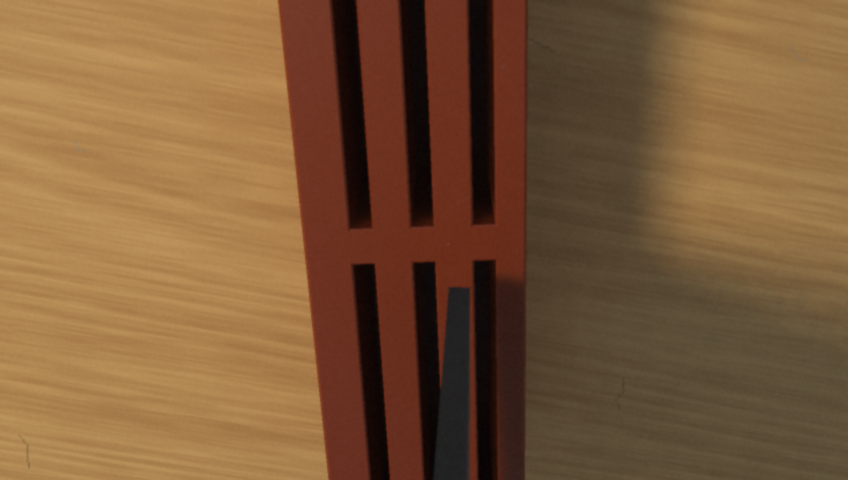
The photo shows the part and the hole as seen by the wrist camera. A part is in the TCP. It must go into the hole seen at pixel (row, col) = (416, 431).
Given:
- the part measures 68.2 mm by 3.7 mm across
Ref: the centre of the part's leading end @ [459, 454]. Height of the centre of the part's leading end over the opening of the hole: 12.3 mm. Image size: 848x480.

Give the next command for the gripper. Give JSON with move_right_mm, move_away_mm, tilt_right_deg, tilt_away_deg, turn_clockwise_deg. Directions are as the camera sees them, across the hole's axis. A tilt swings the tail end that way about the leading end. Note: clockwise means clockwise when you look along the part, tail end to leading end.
{"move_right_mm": -5.5, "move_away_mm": 0.0, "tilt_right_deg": 2, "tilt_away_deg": 5, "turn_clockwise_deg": -1}
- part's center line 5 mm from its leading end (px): [459, 470]
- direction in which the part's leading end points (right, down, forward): [0.06, -0.32, 0.94]
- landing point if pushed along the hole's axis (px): [458, 416]
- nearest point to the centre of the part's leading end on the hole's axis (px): [430, 455]
